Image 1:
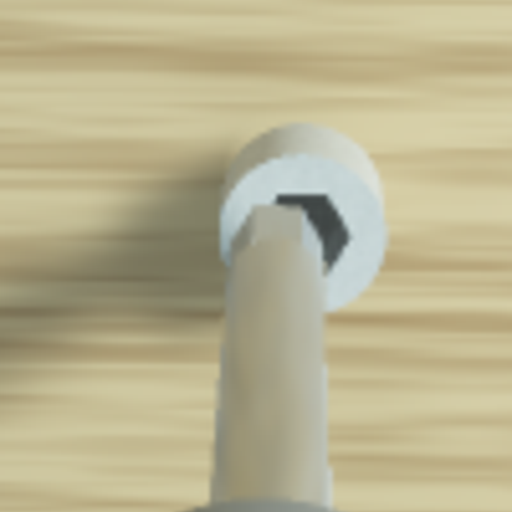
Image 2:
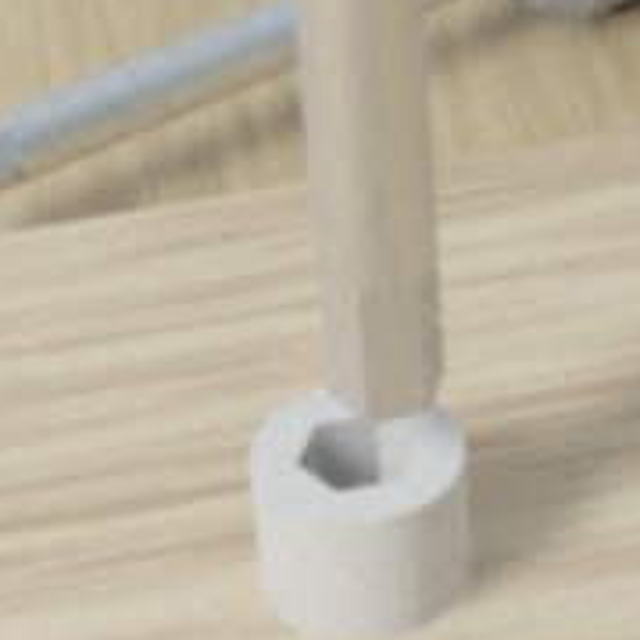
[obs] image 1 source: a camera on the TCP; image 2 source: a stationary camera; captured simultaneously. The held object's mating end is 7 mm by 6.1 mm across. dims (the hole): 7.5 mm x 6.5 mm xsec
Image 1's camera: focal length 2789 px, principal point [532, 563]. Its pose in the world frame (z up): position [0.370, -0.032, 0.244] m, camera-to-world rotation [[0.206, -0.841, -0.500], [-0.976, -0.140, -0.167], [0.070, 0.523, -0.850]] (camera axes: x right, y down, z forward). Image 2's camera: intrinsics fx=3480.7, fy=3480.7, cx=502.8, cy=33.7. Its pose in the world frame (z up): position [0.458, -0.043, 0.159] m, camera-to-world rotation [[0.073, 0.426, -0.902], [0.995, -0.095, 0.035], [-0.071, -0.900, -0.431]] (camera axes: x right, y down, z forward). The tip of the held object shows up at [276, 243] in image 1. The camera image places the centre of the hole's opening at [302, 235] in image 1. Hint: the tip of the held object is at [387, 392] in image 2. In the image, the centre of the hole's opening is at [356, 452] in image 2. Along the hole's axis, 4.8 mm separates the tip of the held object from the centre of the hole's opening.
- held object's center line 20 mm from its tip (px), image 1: [274, 328]
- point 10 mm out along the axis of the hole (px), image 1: [302, 275]
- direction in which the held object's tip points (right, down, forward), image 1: [-0.08, -0.40, 0.91]
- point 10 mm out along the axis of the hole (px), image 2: [346, 320]
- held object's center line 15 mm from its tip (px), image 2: [372, 185]
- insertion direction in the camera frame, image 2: [0.04, 0.83, 0.55]
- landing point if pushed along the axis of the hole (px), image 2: [392, 454]
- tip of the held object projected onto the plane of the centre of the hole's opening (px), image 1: [277, 225]
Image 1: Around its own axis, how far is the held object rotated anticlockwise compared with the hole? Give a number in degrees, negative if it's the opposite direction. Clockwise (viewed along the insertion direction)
-1
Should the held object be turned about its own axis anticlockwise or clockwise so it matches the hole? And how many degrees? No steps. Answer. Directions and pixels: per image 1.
1 degree anticlockwise
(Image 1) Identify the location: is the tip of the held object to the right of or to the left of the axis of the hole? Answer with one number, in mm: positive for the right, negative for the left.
-2.0
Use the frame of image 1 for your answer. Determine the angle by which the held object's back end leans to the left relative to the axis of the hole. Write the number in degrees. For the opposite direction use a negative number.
0
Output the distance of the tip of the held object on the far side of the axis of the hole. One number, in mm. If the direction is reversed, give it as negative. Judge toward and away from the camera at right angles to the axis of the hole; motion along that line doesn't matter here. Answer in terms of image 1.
-0.8
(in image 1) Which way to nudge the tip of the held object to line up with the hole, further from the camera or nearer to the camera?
further
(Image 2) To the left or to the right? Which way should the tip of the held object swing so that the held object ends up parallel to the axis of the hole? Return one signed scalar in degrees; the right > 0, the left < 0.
0
